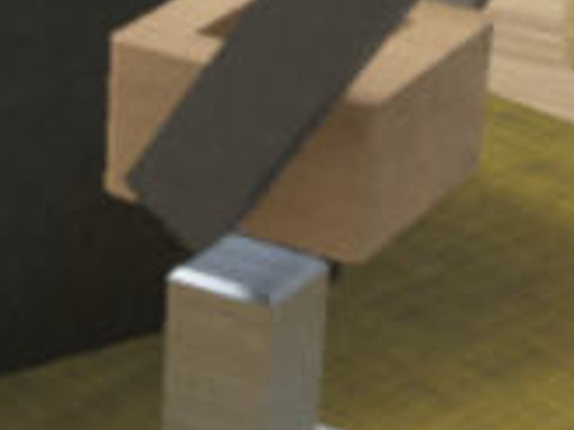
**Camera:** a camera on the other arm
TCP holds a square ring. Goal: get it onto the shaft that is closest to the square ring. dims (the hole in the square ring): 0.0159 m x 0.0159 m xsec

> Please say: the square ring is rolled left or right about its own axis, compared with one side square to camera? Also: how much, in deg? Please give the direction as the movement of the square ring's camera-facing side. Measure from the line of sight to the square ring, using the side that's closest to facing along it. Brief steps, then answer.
Across its leading end, its midline runs from (173, 145) to (423, 215)
Square to the camera, that would run from (154, 168) to (437, 189)
So it's rolled about 26° left
Answer: 26° left
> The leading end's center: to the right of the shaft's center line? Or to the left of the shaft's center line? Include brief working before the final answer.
Leading end at (295, 179), shaft at (249, 263)
Gap along the axis ≈ 12.2 mm
Pushed straight on, it lands at (288, 289)
Its miss has a component of 40.1 px right
Scale that way ≈ 9.89 px/mm
Offset = 40.1 / 9.89 = 4.1 mm
Answer: Right
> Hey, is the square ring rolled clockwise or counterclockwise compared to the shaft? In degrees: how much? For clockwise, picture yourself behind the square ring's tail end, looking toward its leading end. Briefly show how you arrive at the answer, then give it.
Across its leading end, its midline runs from (173, 145) to (423, 215)
Matched to the shaft, that would run from (175, 144) to (422, 216)
So it's rolled about 1° counterclockwise
Answer: 1° counterclockwise
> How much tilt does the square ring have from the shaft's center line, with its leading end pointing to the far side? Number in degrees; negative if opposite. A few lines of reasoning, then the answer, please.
If it were straight, the square ring would be seen about 66° from end-on
It's seen about 65° from end-on
Its tail end leans 66 - 65 = 1° to the near side, so its leading end points to the far side
Answer: 1
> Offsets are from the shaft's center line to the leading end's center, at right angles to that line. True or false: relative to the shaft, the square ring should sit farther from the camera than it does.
True
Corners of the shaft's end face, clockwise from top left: (180, 268), (231, 233), (317, 258), (268, 294)
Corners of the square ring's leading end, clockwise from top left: (101, 192), (239, 101), (482, 166), (359, 268)
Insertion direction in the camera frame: [-0.01, 0.92, 0.40]
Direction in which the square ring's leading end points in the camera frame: [-0.02, 0.91, 0.41]
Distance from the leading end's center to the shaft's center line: 6.9 mm
